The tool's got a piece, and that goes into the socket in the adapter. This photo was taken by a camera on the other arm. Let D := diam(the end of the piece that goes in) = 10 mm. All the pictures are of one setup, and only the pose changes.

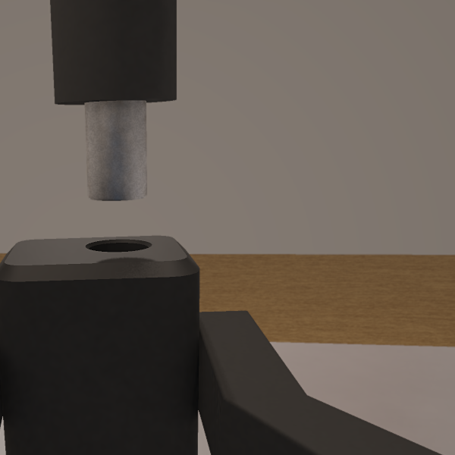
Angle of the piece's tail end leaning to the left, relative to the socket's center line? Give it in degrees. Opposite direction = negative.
0

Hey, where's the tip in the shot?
[117, 197]

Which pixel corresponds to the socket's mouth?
[118, 245]

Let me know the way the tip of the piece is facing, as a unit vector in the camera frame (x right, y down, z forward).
[0.03, 0.97, 0.24]

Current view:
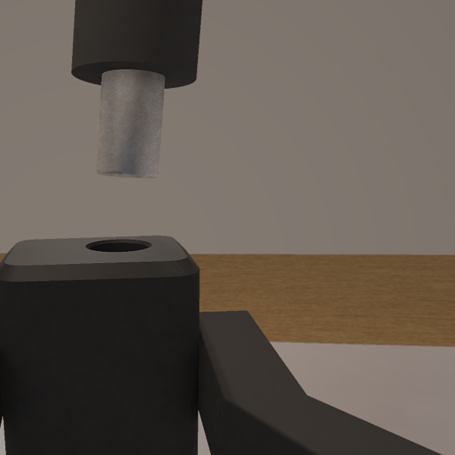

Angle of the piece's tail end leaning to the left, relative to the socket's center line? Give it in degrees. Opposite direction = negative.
-5

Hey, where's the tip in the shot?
[126, 175]

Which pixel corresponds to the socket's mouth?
[118, 245]

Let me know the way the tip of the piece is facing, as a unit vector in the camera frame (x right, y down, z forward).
[-0.06, 0.99, 0.12]

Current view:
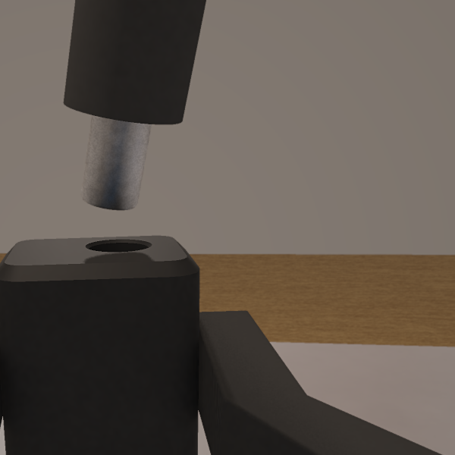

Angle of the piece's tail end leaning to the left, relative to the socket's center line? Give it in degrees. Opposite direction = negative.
-10

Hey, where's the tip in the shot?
[109, 201]

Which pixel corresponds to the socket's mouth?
[118, 245]

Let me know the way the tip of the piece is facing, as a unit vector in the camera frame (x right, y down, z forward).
[-0.14, 0.90, 0.41]

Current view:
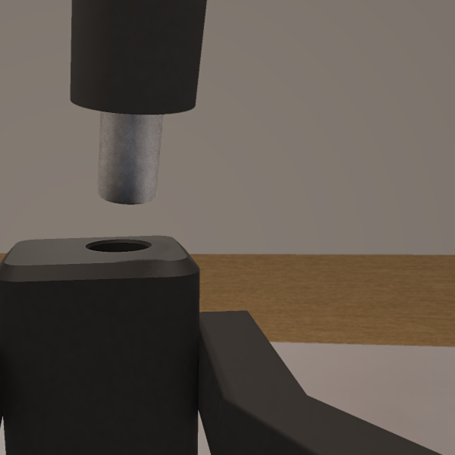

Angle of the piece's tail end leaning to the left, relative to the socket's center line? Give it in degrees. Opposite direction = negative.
-4

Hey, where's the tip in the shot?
[126, 194]

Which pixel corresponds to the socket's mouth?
[118, 245]

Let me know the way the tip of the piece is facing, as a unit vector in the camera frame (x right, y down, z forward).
[-0.04, 0.89, 0.45]

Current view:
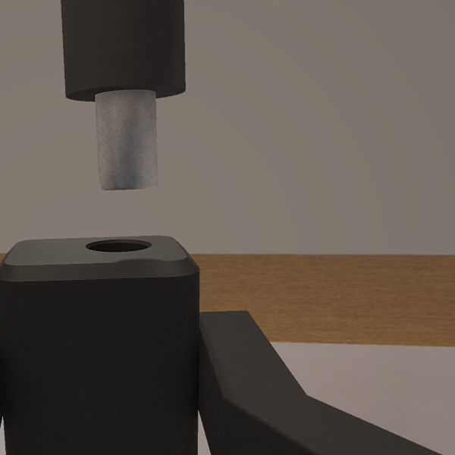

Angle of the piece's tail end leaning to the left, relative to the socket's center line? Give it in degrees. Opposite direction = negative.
1

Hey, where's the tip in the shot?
[128, 189]

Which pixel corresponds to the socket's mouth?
[118, 245]

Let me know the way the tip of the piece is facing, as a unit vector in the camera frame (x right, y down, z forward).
[0.04, 0.99, 0.16]

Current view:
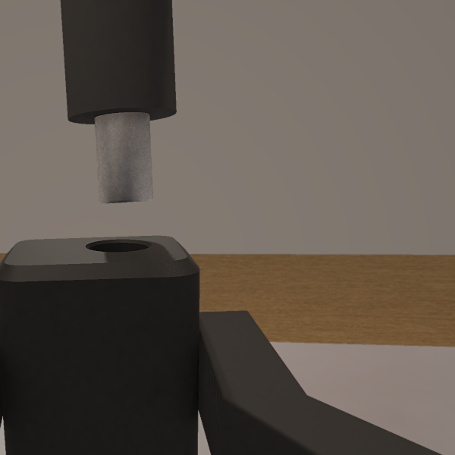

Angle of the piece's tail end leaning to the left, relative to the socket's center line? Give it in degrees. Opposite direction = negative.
2

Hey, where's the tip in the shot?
[126, 202]

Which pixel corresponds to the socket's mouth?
[118, 245]

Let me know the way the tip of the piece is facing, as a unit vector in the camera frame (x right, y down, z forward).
[0.06, 0.99, 0.12]
